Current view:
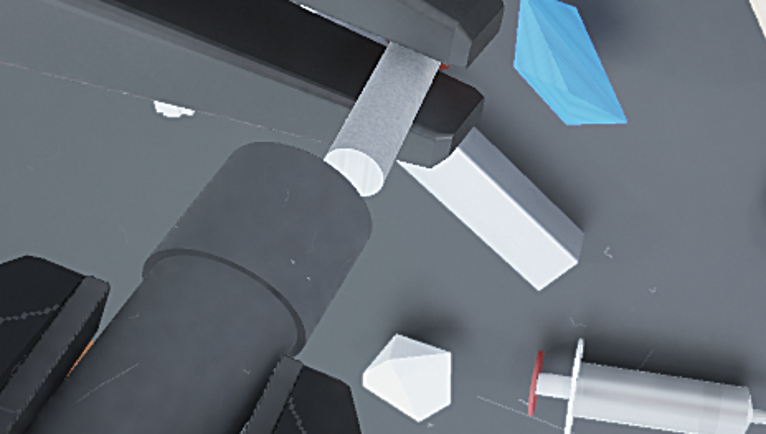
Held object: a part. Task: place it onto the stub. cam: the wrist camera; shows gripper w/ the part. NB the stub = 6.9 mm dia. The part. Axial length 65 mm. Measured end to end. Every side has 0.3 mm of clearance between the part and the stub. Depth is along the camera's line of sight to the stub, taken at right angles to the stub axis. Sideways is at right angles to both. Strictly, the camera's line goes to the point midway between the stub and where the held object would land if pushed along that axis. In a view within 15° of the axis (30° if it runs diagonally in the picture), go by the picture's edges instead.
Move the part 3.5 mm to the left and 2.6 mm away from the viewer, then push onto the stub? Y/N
No. That move goes the wrong way. Tilt the part's back end 4° to the right and 7° toward the viewer, pivoting on its leading end. Shift the part 3.5 mm to the right and 2.6 mm away from the viewer. Then guide it straight on.

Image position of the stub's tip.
(353, 172)

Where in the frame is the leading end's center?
(300, 199)

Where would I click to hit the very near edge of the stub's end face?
(364, 153)

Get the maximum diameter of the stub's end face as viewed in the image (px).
63

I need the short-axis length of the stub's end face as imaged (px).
43

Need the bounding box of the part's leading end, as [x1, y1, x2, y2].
[227, 140, 373, 253]

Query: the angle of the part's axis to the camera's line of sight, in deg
54

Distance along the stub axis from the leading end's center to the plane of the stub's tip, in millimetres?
10.0 mm

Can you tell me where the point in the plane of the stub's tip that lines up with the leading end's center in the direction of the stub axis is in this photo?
(332, 143)

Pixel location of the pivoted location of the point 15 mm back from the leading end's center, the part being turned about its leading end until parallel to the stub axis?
(244, 300)
